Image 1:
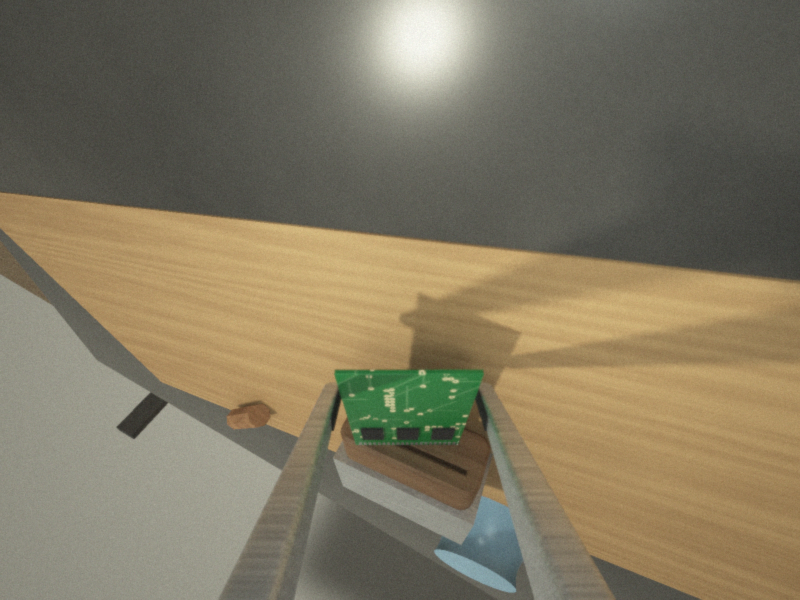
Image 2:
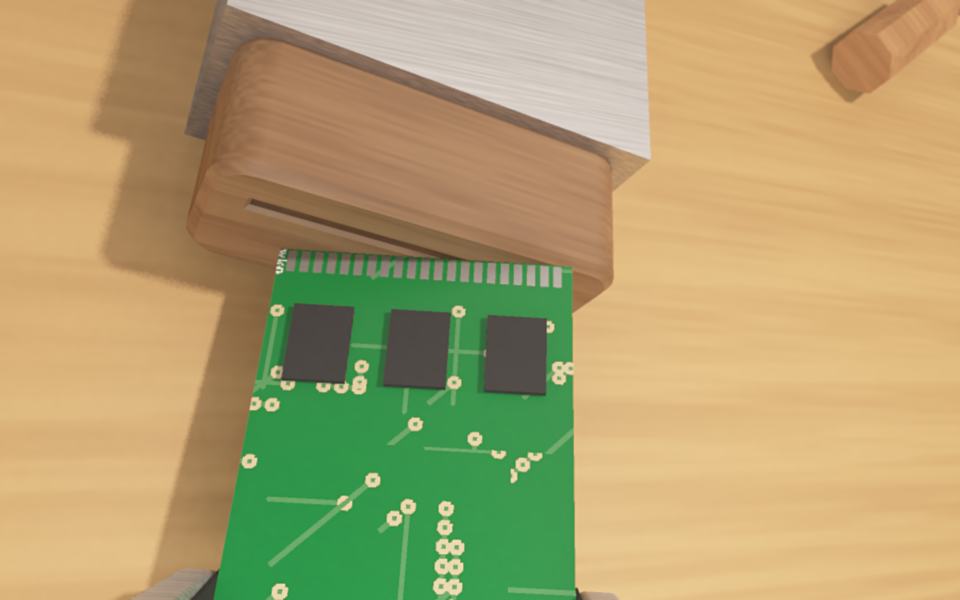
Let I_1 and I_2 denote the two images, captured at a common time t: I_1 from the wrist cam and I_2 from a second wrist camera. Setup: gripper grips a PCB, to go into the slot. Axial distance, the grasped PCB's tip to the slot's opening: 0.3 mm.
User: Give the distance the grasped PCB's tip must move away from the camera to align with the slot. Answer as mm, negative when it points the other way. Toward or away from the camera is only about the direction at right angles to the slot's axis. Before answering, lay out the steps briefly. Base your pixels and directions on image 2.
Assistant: Image 2: leading end at (427, 259), slot at (399, 246)
Image 1: leading end at (406, 443), slot at (416, 450)
Let g be the gap along the axis, d the offset away from image 2's camera, and s the offset to the right in image 2
s ≈ 4.3 mm
In image 2 it looks 1.5 mm out along the axis: 0.87 g + 0.49 d - 0.01 s = 1.5
In image 1 it looks 2.4 mm out along the axis: 0.35 g + 0.93 d - 0.04 s = 2.4
Solving: g = 0.3 mm, d = 2.7 mm
=> -2.7
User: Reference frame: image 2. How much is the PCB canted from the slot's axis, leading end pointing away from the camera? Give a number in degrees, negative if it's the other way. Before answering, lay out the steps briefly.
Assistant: If it were straight, the PCB would be seen about 61° from end-on
It's seen about 57° from end-on
Its tail end leans 61 - 57 = 4° closer to the camera, so its leading end points farther from the camera
=> 4
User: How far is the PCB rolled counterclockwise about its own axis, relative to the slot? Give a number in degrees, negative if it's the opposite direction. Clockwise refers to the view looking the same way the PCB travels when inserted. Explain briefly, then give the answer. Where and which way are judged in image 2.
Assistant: Across its leading end, its midline runs from (283, 250) to (569, 268)
Matched to the slot, that would run from (287, 217) to (550, 297)
So it's rolled about 24° counterclockwise
=> 24
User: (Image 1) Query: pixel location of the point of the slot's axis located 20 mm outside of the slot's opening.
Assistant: (418, 430)
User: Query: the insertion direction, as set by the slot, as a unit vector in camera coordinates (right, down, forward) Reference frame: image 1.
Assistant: [0.00, 0.67, 0.74]
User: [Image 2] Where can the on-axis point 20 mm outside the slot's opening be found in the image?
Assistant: (386, 370)
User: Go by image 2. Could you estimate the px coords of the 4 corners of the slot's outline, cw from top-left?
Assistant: (252, 200), (533, 281), (526, 286), (248, 208)
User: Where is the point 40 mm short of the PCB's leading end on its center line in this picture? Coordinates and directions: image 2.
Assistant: (404, 517)
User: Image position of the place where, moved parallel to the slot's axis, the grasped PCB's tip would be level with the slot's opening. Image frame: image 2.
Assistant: (427, 257)
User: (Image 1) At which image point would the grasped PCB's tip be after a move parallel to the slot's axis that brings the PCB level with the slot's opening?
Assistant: (406, 443)
